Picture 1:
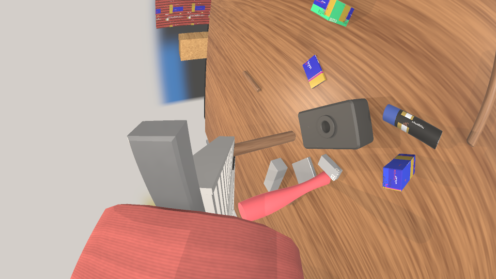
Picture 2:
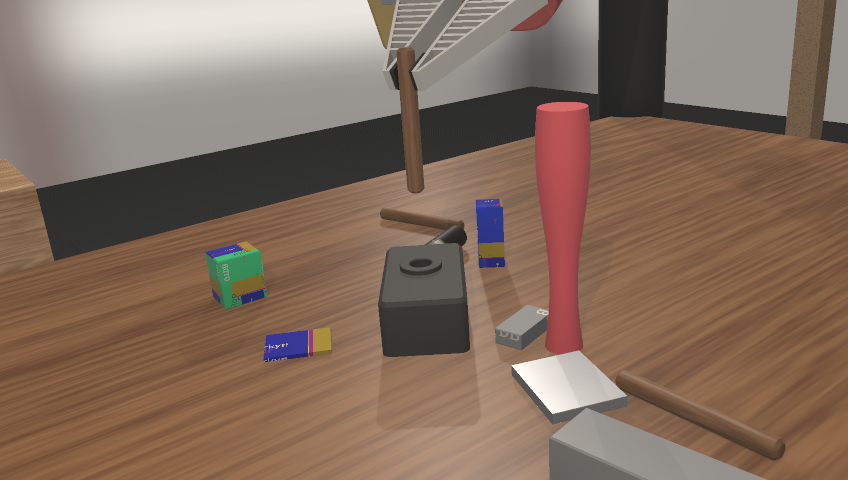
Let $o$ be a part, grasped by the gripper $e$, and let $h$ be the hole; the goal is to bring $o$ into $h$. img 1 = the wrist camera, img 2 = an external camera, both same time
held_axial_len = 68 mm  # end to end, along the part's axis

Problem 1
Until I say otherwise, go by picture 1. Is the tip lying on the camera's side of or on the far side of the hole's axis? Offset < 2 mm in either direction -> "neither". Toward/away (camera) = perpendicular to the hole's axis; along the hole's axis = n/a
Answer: neither

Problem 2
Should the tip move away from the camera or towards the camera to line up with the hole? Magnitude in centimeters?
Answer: 0.08 cm towards

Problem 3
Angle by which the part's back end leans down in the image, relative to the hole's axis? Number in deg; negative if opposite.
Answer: 0
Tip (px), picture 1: (293, 135)
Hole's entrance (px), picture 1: (325, 127)
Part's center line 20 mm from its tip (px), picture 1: (272, 140)
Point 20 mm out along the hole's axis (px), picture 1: (309, 130)
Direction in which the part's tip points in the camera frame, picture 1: [0.91, -0.20, 0.37]
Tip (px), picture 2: (416, 191)
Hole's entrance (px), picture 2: (420, 262)
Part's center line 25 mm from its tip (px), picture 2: (412, 141)
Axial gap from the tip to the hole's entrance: 3.75 cm
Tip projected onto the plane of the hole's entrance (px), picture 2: (421, 263)
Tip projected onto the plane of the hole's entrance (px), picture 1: (324, 127)

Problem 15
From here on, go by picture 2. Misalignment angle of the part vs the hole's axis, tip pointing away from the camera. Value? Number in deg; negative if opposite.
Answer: 0
